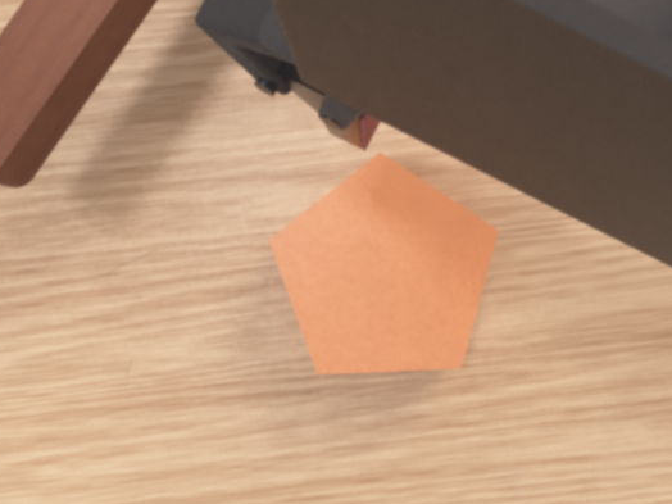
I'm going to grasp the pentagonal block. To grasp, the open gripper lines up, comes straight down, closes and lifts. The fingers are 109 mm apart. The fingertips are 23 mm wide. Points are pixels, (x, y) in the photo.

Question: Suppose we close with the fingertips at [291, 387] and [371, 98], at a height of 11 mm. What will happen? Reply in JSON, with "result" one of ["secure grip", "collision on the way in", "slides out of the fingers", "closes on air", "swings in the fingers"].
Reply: {"result": "secure grip"}
